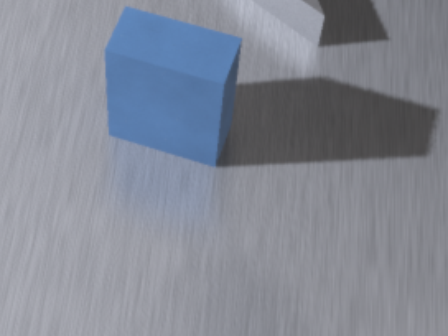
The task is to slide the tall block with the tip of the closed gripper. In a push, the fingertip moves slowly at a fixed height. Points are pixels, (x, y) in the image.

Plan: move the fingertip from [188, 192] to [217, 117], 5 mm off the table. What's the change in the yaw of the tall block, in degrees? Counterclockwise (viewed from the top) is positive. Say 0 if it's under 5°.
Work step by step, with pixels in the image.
In the image, it goes mostly up.
The center of mass is at [171, 89]. Projected to the push's height, it's at [170, 123].
The push's line passes right of the center of mass.
Pushing up, right of the center of mass, turns it counterclockwise.
Answer: 46
